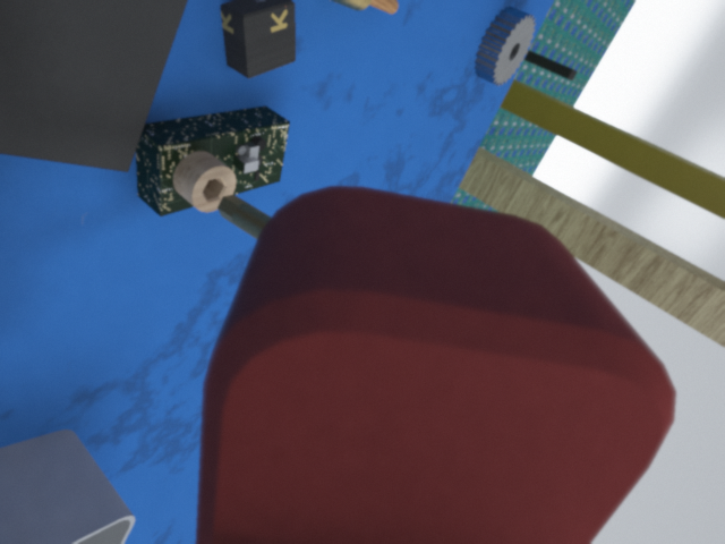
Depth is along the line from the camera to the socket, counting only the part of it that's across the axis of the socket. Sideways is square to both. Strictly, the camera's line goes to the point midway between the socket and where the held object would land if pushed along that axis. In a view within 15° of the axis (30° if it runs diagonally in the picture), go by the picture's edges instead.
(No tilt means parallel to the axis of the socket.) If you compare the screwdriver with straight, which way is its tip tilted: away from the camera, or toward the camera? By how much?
Away from the camera, 6 degrees
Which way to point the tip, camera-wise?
Toward the camera.
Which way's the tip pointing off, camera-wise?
Away from the camera.
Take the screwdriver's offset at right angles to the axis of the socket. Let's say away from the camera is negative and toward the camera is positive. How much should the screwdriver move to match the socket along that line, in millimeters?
-1.6 mm
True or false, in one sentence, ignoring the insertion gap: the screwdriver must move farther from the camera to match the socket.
True, it must move farther from the camera.
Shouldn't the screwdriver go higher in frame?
Yes
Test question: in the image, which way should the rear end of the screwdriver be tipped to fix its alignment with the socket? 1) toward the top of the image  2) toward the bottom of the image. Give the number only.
2
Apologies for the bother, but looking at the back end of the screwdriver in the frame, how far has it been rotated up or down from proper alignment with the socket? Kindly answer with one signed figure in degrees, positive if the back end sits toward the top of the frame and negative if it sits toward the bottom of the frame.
+5°
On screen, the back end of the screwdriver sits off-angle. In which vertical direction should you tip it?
Down
